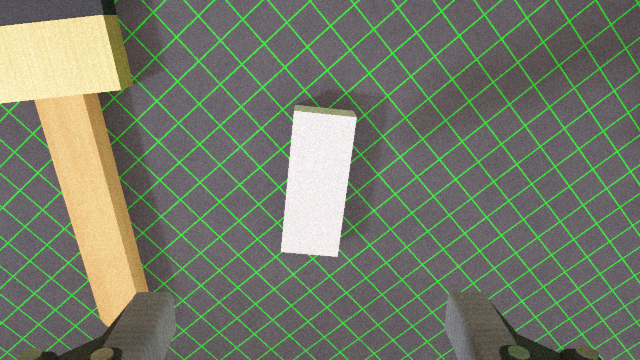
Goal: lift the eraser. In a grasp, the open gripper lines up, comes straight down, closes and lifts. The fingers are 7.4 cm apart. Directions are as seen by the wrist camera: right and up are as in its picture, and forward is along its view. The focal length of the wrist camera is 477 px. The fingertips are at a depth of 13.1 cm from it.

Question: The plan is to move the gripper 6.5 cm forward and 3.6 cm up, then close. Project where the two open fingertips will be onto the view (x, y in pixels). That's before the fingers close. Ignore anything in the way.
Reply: [222, 179] and [403, 180]

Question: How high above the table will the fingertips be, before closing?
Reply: 0.5 cm

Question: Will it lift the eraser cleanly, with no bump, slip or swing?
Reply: Yes

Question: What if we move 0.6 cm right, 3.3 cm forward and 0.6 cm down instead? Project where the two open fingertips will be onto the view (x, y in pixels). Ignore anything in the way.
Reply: [223, 302] and [439, 302]

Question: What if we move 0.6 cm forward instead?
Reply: [181, 305] and [439, 304]

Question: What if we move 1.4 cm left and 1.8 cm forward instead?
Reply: [147, 295] and [385, 295]
